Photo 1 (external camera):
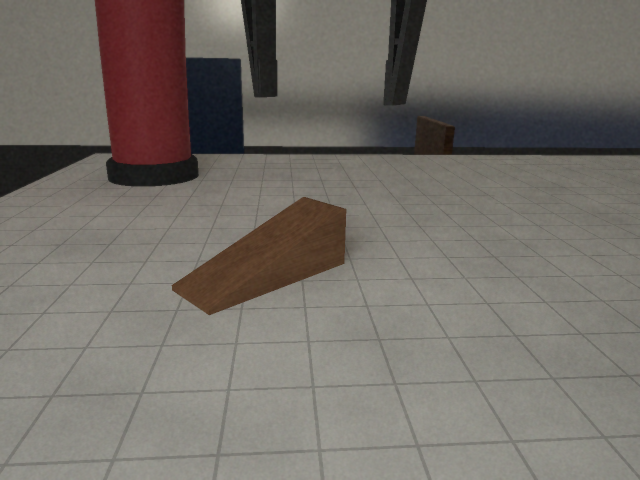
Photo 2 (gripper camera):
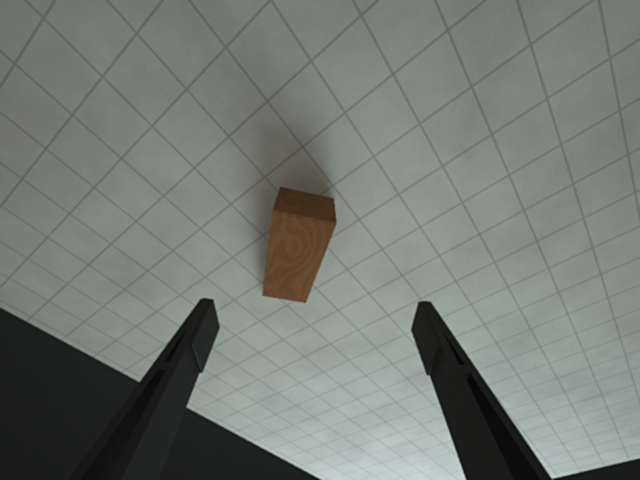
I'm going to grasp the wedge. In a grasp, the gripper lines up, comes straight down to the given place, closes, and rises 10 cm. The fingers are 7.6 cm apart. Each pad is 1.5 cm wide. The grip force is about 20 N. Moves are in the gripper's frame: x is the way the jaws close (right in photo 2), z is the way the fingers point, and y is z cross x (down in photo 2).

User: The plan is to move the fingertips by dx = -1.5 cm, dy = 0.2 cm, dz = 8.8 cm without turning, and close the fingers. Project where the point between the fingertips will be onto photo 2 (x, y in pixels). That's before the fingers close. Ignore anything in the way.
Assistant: (294, 215)

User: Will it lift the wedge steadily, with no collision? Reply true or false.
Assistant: true

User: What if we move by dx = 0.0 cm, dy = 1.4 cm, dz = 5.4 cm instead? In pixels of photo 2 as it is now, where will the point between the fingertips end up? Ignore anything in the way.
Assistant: (316, 261)

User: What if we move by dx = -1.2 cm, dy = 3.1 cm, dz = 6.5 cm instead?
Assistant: (297, 272)

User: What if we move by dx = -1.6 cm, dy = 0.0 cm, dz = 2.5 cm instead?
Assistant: (281, 272)

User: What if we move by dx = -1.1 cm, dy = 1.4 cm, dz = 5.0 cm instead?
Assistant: (297, 265)
